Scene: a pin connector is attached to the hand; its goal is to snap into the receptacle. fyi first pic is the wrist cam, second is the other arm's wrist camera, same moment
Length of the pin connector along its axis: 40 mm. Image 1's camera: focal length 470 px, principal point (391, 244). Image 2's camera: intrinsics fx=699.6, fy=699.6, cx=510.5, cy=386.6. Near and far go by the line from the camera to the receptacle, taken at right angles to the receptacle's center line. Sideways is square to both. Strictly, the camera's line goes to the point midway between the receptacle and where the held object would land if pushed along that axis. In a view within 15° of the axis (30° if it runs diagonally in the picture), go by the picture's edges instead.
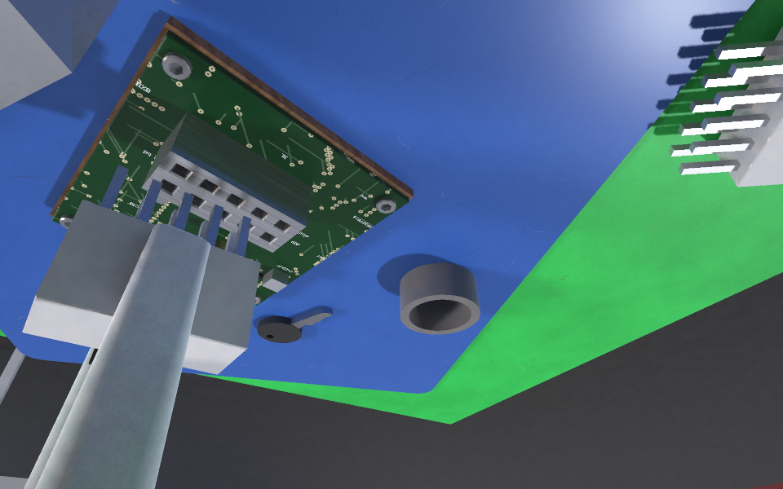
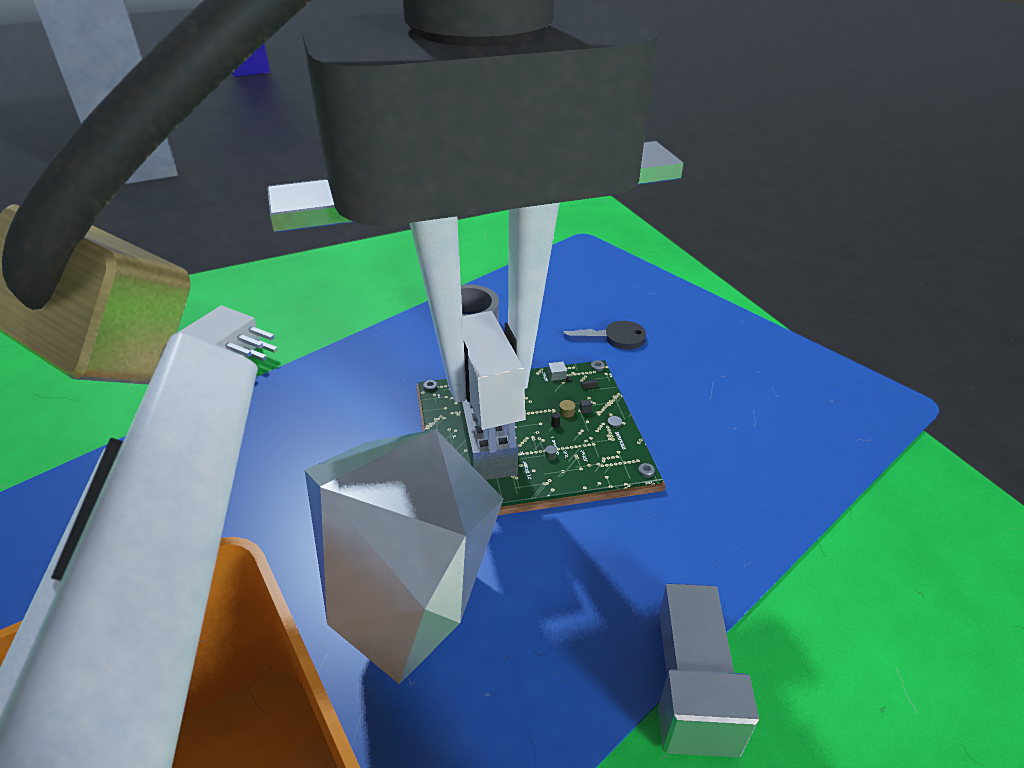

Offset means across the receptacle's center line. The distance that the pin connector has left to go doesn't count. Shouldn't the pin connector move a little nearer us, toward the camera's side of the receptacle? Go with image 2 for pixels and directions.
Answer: No
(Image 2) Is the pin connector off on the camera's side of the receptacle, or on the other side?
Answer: the camera's side
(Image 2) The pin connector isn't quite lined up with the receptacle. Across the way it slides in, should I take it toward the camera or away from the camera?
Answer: away
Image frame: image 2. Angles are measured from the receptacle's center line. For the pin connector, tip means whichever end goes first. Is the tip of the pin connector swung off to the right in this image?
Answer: Yes.
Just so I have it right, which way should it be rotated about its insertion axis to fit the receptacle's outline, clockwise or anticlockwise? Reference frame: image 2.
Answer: Clockwise
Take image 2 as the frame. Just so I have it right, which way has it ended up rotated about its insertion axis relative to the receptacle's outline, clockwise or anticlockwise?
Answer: Anticlockwise
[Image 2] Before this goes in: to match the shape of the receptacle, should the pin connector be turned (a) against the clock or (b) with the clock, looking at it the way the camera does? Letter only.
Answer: b
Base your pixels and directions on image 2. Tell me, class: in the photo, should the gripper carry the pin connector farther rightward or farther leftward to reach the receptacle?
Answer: It should carry it farther leftward.
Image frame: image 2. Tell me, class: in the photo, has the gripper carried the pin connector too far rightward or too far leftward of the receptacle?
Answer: It has carried it too far rightward.
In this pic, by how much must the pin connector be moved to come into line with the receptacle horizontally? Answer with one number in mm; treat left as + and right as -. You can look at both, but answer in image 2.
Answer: +1.6 mm
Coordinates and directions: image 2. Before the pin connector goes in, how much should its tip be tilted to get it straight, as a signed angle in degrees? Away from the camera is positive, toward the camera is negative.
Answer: +2°
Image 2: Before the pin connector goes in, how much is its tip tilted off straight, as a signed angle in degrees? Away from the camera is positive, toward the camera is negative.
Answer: -2°
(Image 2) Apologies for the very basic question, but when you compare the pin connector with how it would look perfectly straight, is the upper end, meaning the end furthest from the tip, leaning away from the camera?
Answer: Yes
